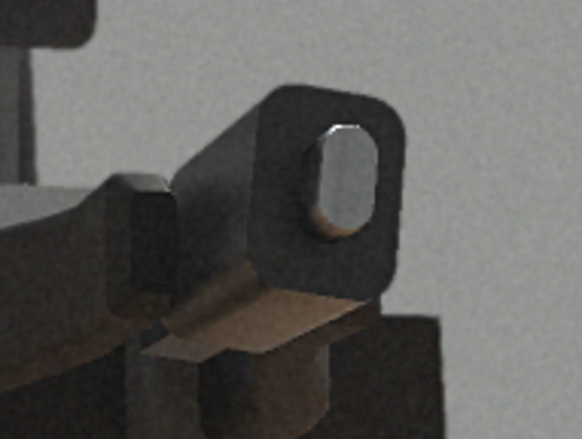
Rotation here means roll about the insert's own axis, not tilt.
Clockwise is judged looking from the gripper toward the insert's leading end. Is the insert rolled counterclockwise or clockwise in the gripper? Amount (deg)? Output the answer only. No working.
counterclockwise, 7 degrees
